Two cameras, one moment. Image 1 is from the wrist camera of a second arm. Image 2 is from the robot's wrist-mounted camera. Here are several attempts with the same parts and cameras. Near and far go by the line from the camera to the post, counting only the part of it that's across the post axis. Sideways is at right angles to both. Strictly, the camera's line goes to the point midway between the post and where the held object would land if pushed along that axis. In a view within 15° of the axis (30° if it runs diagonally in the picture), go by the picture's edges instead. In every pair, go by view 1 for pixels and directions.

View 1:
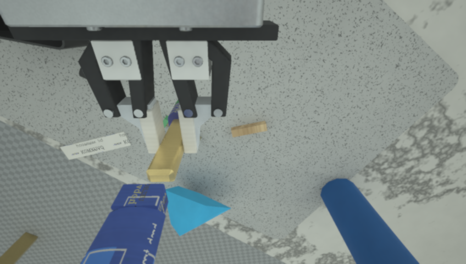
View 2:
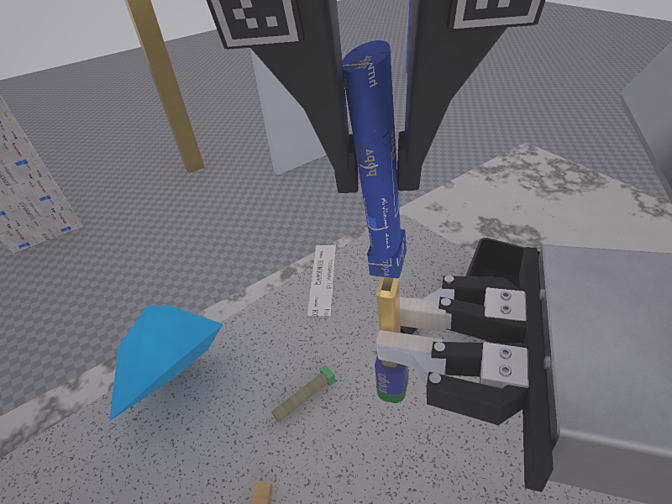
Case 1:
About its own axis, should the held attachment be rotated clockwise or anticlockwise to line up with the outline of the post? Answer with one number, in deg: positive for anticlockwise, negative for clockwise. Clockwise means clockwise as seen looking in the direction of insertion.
0
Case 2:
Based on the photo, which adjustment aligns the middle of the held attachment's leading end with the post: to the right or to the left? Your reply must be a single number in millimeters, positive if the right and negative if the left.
2.6
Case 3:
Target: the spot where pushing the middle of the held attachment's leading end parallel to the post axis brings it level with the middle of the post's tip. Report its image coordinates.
(153, 178)
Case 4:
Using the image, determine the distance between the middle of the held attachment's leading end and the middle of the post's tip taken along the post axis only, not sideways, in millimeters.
9.3

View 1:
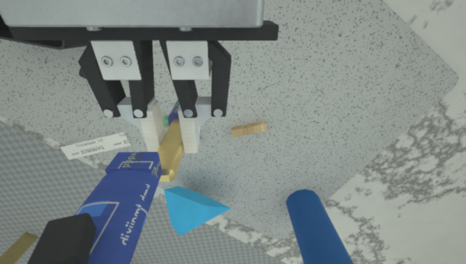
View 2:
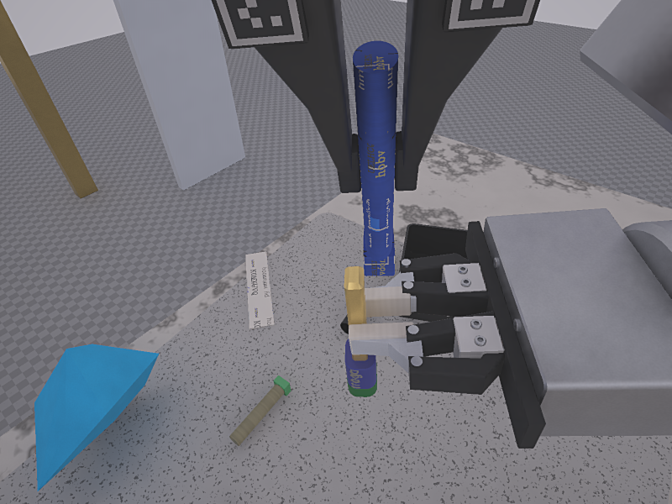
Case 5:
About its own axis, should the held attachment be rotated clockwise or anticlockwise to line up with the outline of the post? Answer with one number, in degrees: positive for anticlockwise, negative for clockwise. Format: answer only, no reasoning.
1
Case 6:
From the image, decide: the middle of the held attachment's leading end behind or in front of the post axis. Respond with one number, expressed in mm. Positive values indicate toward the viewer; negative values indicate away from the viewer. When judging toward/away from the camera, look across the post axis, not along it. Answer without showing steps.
6.2
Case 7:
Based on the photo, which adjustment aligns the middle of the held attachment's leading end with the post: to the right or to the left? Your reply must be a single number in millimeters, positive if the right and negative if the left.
10.4
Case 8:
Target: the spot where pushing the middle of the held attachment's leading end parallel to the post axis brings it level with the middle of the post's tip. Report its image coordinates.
(142, 160)
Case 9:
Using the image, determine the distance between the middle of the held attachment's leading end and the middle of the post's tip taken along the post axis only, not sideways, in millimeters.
1.4

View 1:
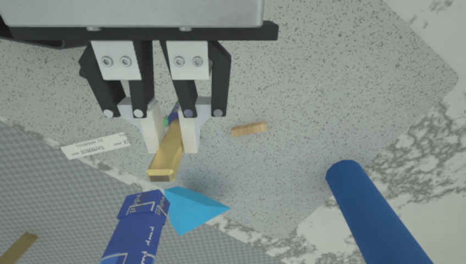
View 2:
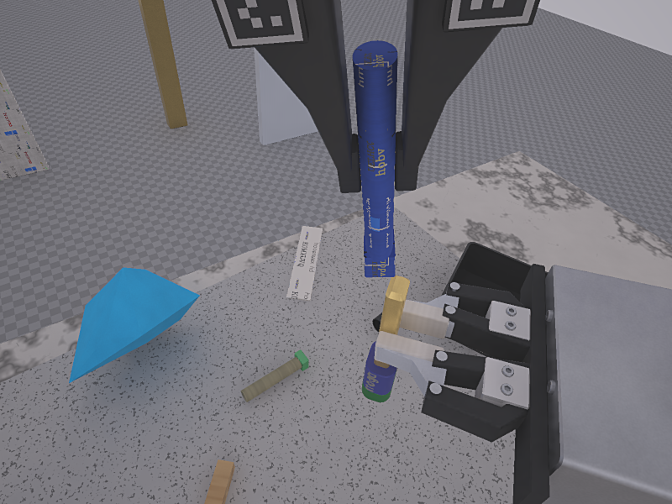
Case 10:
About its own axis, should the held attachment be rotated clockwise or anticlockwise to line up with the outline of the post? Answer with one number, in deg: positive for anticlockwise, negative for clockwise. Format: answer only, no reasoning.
-16
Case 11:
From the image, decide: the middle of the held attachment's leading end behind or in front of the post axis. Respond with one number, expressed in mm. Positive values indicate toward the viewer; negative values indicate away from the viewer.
-11.5
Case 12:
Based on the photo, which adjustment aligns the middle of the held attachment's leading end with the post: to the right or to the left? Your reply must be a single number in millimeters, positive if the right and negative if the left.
0.8
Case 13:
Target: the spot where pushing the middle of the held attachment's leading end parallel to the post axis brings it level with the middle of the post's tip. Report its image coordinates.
(151, 193)
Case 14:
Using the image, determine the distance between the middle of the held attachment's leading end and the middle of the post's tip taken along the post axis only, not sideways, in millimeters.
3.5

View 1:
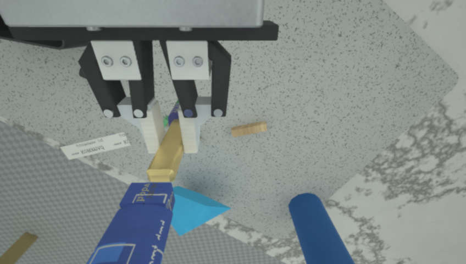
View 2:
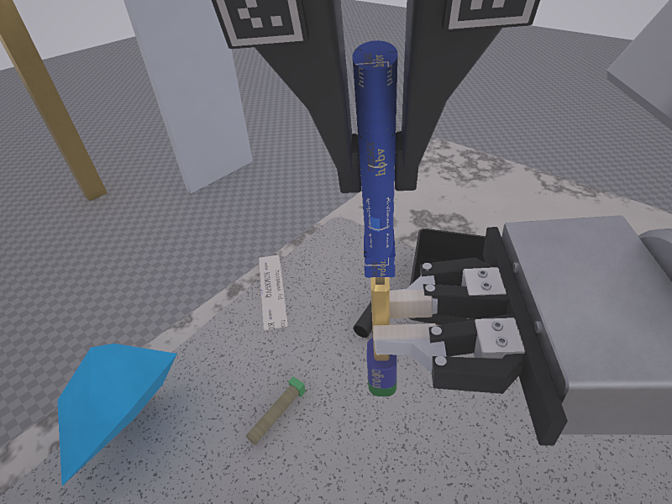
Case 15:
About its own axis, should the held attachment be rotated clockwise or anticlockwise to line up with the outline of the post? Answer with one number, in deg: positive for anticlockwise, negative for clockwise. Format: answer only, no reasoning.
0
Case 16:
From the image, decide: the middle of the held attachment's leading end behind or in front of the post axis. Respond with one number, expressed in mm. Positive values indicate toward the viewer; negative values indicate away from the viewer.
0.0
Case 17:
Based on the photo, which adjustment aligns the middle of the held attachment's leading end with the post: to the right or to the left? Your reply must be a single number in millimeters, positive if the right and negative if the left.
0.0
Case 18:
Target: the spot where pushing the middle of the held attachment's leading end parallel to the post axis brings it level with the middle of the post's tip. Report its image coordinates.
(159, 178)
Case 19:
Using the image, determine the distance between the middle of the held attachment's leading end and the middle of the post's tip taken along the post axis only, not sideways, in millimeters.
8.7

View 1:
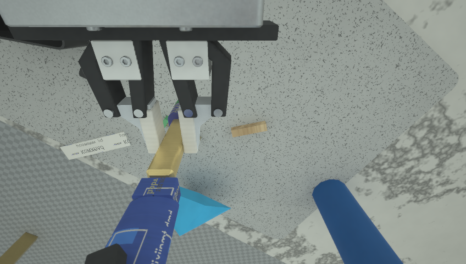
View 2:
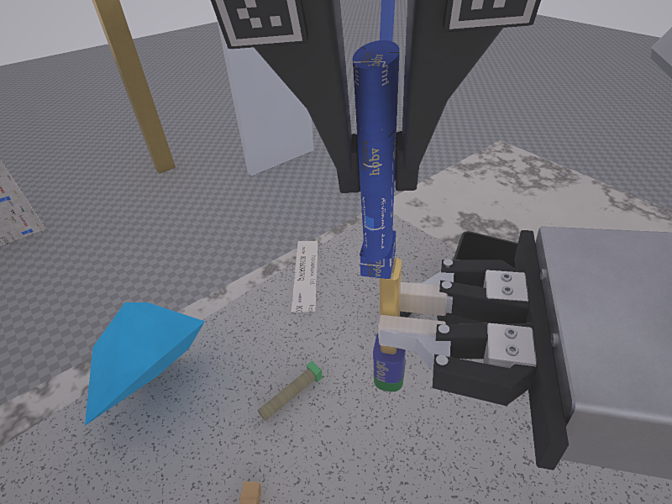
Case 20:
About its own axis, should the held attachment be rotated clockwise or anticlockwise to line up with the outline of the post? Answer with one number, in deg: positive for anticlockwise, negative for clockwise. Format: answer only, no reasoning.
-1
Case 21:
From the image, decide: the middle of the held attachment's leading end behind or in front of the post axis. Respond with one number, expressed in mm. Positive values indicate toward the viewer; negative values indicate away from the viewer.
-4.5
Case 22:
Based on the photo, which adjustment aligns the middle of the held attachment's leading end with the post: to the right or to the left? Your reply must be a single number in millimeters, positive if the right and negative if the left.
-2.3
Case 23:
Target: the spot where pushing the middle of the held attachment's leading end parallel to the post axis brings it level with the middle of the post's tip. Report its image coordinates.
(161, 186)
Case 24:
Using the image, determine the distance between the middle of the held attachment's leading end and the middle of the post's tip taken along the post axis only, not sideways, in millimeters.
0.2
